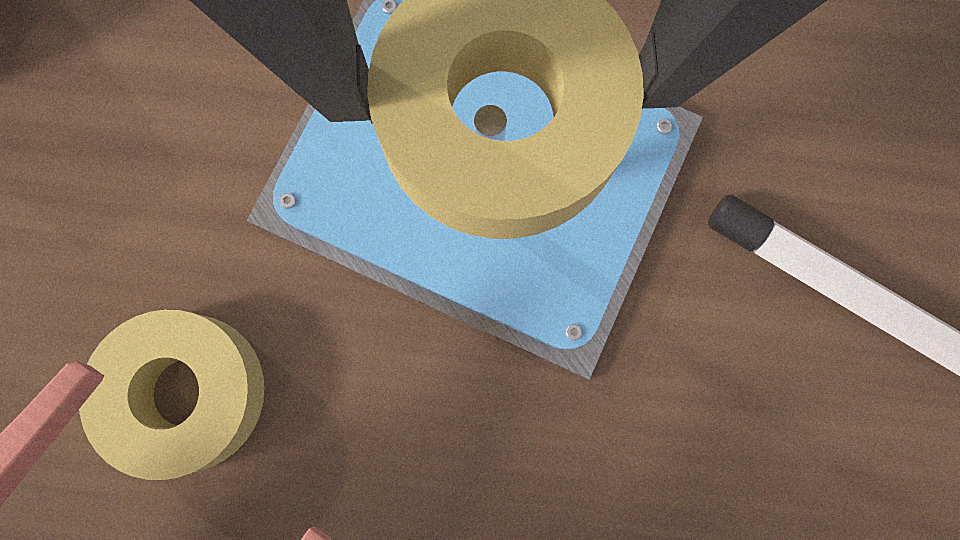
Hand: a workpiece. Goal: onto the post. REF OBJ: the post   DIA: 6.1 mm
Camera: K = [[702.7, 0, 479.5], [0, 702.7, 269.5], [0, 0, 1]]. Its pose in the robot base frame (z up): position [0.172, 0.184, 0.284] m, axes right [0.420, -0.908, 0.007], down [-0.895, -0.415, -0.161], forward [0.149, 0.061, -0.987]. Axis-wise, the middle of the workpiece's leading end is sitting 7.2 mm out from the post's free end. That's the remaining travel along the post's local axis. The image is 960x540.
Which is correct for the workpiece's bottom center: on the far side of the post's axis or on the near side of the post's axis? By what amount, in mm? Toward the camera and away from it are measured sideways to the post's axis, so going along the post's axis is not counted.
near side, 2.6 mm
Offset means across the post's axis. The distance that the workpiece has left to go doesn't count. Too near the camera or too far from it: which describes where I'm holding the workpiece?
Too near the camera.
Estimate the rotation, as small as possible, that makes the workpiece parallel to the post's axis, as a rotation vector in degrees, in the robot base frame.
[0, 0, 0]
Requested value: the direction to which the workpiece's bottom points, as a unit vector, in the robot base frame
[0.00, 0.00, -1.00]
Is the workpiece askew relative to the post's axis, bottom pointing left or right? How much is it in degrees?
0°
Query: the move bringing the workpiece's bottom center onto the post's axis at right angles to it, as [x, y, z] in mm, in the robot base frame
[1.7, 2.8, 0.0]
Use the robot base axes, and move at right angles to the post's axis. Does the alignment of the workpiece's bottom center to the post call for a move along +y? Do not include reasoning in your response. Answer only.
yes
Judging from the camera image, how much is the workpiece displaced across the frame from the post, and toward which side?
2.1 mm toward the right
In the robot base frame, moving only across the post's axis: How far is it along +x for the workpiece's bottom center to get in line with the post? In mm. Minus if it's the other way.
+1.7
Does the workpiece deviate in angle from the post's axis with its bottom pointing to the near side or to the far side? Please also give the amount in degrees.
0°
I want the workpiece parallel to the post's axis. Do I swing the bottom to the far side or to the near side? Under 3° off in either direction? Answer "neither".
neither
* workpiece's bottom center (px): x=501, y=120
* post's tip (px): x=490, y=120
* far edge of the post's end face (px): x=491, y=104
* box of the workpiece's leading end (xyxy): [380, 7, 623, 239]
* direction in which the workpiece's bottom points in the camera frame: [-0.01, 0.16, 0.99]
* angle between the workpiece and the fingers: 0°
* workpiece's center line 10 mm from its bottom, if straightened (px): x=504, y=97
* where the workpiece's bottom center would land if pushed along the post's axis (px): x=500, y=134
